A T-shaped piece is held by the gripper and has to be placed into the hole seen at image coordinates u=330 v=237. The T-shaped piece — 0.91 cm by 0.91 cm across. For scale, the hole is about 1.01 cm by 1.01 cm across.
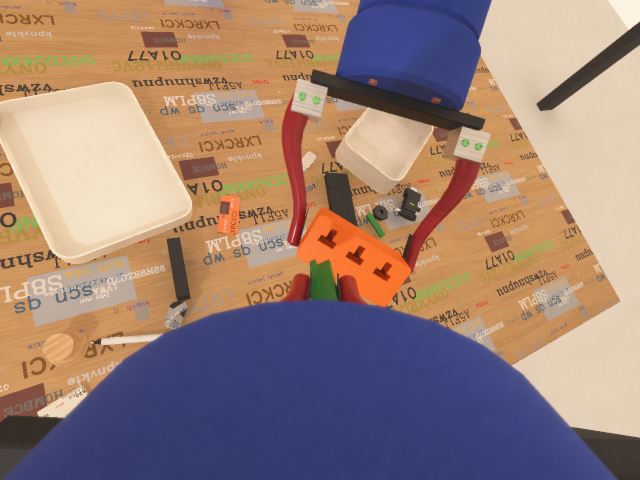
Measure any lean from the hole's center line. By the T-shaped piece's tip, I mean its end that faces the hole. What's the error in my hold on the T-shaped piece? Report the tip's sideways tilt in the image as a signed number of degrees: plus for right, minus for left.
-4°

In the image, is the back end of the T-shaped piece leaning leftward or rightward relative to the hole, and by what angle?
Rightward, 4°

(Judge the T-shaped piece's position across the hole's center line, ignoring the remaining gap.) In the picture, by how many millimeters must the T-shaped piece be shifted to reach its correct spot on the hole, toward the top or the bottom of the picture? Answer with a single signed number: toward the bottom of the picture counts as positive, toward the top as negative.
-7.6 mm

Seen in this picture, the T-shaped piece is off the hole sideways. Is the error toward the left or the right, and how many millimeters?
Toward the left, 4.2 mm

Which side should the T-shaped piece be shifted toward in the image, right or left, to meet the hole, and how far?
Right, 4.2 mm

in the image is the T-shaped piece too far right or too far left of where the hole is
too far left

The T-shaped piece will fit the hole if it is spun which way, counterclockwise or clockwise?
counterclockwise

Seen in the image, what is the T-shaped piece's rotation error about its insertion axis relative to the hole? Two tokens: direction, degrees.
clockwise 34

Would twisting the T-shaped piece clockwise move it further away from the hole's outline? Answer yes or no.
Yes

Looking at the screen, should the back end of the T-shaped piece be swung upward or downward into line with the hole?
upward
